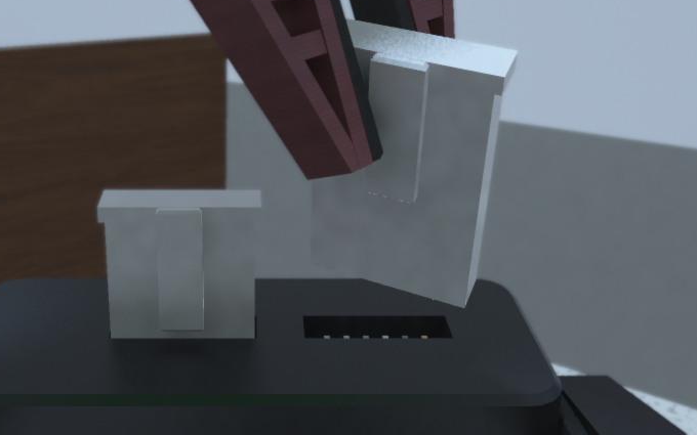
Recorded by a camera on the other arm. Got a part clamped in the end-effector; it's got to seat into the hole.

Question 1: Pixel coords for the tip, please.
(391, 273)
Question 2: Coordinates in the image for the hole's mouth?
(376, 326)
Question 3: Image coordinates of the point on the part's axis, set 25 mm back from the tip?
(407, 84)
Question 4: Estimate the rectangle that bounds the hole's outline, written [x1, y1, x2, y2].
[302, 316, 453, 338]
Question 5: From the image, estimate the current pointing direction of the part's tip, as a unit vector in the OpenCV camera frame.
[0.02, 0.84, 0.55]
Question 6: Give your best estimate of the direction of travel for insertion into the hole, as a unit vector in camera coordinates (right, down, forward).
[0.00, 0.95, 0.32]
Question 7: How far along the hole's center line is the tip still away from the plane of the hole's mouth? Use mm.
12.5 mm
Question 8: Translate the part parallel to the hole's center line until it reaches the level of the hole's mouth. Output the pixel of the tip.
(387, 368)
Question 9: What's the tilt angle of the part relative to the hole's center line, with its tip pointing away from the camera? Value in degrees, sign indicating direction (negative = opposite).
+14
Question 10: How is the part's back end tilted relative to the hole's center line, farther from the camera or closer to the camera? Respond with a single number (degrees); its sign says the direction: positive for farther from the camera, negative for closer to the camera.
-14
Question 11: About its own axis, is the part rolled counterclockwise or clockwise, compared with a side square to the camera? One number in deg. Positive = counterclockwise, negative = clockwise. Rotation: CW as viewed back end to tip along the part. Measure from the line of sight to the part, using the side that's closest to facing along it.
-15
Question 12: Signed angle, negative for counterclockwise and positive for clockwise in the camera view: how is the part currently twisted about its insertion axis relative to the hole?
25°
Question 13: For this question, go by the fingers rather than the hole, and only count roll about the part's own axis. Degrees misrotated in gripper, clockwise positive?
-15°
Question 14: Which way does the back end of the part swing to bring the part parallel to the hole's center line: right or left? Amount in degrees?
Left, 1 deg
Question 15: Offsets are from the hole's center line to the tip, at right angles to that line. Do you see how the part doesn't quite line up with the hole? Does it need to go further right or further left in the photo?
It needs to go further left.
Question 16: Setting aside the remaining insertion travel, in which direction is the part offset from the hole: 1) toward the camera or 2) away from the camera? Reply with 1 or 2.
1
